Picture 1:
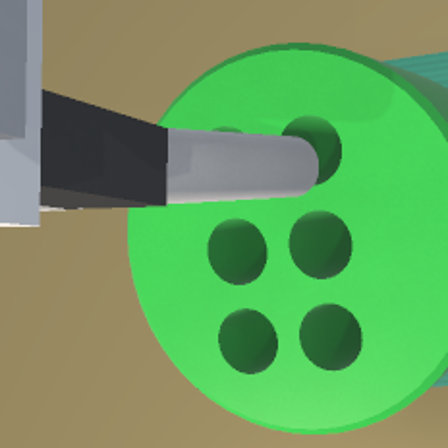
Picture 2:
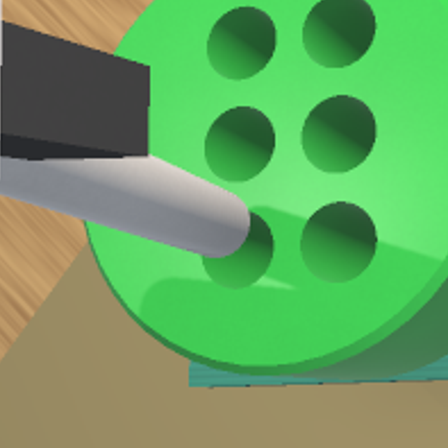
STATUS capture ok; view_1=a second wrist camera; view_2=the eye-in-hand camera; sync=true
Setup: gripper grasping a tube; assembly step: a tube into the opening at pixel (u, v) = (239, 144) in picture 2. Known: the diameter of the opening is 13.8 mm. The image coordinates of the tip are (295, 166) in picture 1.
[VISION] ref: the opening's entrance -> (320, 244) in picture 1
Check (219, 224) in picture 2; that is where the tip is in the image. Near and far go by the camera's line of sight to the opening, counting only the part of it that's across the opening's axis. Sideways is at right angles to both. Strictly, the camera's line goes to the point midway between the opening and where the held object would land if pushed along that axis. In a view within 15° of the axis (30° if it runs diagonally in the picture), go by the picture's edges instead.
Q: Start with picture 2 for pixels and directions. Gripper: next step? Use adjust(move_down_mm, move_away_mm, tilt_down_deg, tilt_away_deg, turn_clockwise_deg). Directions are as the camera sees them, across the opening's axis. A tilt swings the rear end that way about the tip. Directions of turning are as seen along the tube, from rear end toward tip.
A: adjust(-14.0, 6.8, 2, 5, 0)
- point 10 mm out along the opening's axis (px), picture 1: (298, 249)
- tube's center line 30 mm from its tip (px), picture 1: (195, 166)
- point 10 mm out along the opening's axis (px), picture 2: (209, 129)
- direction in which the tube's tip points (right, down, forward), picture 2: [0.17, 0.16, 0.97]
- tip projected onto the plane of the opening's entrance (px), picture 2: (239, 231)
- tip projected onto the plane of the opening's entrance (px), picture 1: (310, 166)
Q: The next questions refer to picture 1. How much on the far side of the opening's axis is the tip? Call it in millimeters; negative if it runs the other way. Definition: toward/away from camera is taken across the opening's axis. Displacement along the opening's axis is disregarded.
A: +0.3
